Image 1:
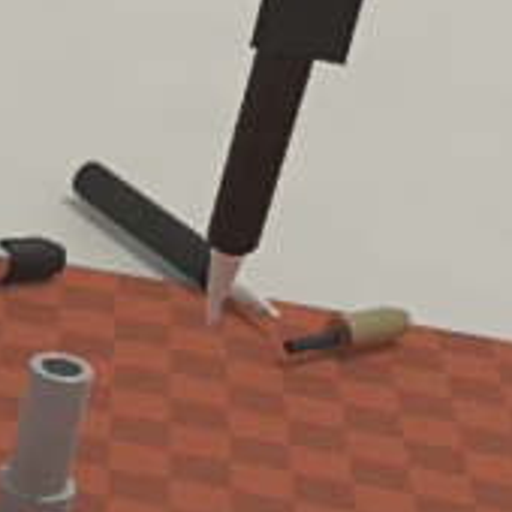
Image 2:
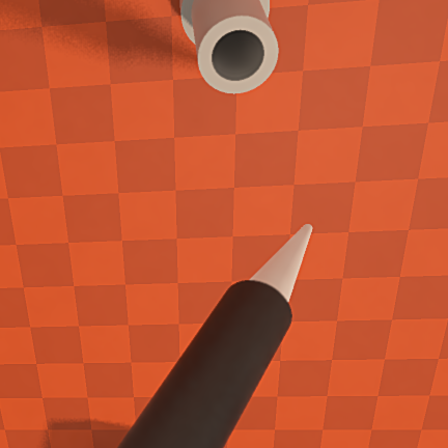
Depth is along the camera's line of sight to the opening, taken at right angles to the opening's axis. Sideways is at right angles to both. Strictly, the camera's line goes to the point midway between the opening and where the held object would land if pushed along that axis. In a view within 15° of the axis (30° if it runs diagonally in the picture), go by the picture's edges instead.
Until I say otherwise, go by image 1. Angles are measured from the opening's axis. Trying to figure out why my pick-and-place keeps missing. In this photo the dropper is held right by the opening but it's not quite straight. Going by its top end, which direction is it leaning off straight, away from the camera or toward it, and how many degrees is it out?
Toward the camera, 25°
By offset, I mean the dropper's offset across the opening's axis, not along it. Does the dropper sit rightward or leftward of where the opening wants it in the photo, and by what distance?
Rightward, 27.3 mm
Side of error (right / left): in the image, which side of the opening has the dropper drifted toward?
Right
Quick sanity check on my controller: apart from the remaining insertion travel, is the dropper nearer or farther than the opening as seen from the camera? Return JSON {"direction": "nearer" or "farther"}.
{"direction": "farther"}
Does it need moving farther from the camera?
No.
